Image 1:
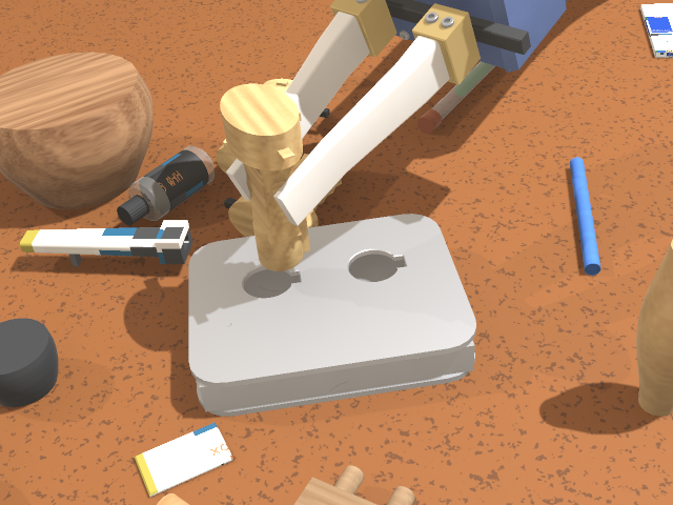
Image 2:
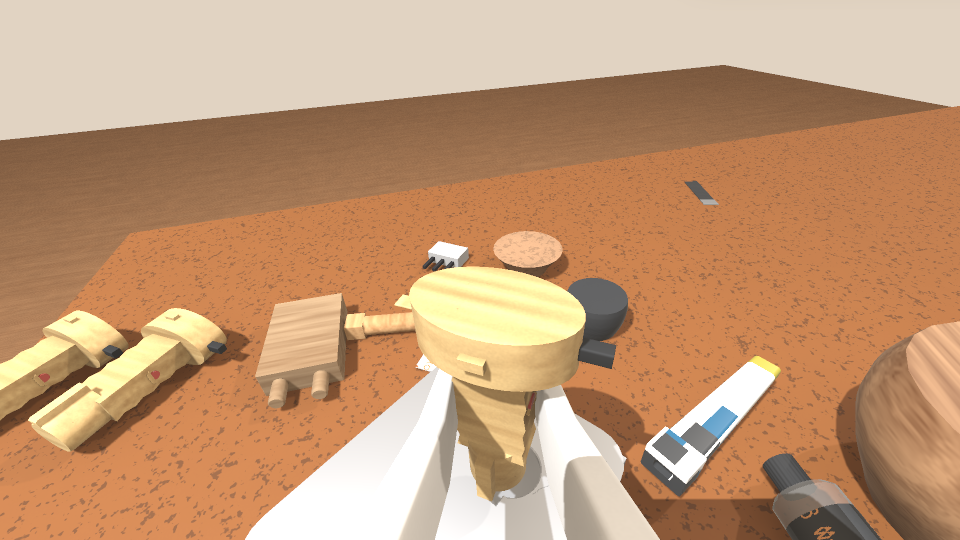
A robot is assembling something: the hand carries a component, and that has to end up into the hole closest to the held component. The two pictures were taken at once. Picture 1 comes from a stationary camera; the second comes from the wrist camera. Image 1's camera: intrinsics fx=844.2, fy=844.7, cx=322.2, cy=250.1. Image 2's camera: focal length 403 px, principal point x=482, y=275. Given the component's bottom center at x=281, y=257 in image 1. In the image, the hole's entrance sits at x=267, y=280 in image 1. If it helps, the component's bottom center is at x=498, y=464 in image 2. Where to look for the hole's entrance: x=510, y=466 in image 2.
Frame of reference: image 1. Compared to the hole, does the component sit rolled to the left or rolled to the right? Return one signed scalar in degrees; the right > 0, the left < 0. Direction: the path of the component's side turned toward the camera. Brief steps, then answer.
Across its bottom, its midline runs from x=258, y=265 to x=303, y=249
Matched to the hole, that would run from x=256, y=261 to x=305, y=254
So it's rolled about 18° to the right
So: 18

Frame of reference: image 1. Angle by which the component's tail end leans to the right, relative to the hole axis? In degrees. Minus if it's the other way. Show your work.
Bottom at x=281, y=257
50 mm back along its center line: x=266, y=158
If it were straight, that would be at x=266, y=158
The difference has a component of 0.0 px to the left
At about 2.56 px/mm, that's 0.0 / 2.56 = 0.0 mm
Its tail end leans asin(0.0 / 50) = 0° that way
So: 0
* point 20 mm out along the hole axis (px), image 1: x=261, y=244
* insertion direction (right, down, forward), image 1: [0.09, 0.78, 0.62]
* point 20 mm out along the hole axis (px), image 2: x=511, y=435
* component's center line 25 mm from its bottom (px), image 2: x=496, y=420
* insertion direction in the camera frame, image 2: [0.04, 0.81, 0.58]
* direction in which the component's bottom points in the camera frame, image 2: [0.04, 0.81, 0.58]
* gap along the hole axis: 11.7 mm
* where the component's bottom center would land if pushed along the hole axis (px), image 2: x=498, y=481
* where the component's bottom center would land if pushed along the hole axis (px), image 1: x=284, y=278

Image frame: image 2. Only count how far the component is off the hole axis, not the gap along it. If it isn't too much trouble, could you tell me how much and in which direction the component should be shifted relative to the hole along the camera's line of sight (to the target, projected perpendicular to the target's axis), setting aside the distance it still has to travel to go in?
5.7 mm away from the camera

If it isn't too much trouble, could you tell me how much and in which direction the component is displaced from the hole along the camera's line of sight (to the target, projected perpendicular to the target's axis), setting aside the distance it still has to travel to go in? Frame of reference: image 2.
5.7 mm toward the camera
